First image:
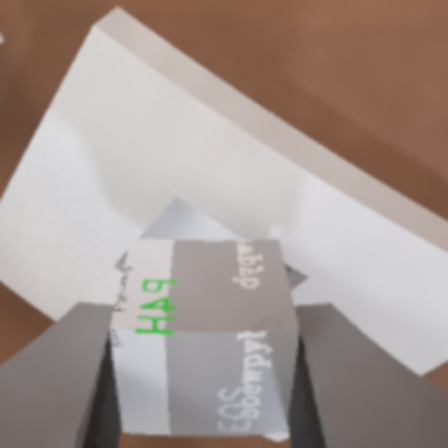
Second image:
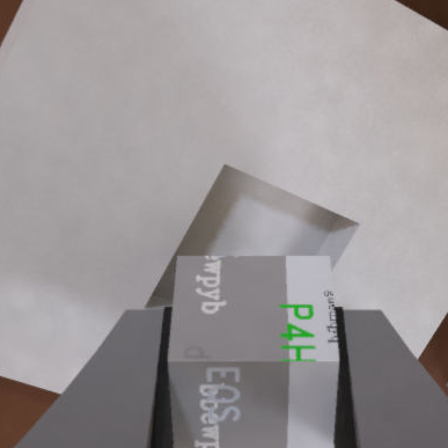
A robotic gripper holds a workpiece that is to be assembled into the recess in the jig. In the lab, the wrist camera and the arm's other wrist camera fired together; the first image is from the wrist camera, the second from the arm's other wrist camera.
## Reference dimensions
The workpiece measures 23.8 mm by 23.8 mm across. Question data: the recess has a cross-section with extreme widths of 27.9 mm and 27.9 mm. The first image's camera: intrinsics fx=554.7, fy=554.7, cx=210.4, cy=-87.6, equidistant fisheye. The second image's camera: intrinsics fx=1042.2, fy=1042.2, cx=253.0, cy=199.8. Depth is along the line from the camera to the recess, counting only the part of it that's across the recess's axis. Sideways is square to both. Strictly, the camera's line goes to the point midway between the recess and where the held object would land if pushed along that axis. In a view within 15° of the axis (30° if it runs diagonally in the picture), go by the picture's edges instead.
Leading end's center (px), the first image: (204, 294)
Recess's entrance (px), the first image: (204, 274)
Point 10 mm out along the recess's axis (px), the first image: (186, 313)
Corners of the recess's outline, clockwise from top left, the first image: (176, 196), (309, 277), (227, 336), (112, 266)
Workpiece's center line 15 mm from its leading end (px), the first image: (204, 353)
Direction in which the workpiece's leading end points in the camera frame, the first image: [-0.01, 0.01, 1.00]
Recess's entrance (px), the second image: (254, 265)
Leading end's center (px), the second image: (253, 312)
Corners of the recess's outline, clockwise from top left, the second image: (224, 163), (360, 223), (280, 356), (144, 308)
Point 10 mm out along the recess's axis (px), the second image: (272, 293)
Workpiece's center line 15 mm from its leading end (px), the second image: (253, 379)
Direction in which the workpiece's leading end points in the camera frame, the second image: [0.00, -0.60, 0.80]
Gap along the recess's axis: 0.80 cm
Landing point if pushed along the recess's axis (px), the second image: (239, 289)
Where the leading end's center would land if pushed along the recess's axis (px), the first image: (218, 263)

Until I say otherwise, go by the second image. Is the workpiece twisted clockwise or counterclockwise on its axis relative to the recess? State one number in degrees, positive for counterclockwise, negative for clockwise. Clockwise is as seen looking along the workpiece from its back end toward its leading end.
32

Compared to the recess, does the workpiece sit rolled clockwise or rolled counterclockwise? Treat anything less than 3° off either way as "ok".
Counterclockwise

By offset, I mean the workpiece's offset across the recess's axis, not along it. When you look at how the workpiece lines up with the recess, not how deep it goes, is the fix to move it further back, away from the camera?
No

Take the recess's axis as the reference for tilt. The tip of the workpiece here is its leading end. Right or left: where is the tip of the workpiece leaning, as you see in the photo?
right

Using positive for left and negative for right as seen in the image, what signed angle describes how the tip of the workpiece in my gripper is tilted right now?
-21°

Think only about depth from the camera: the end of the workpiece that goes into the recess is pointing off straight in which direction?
Toward the camera

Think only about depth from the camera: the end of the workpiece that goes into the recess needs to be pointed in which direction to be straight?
Away from the camera

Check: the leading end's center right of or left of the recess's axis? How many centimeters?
0.43 cm left
